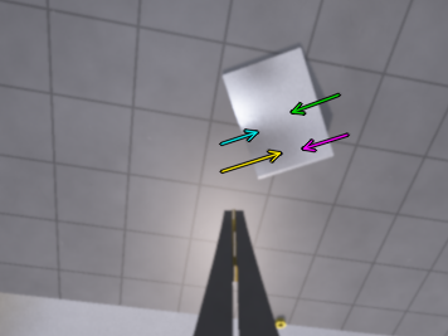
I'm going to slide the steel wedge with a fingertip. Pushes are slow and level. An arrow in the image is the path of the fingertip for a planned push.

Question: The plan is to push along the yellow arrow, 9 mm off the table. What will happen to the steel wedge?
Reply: It slides, and turns counterclockwise by about 25° (seen from above).
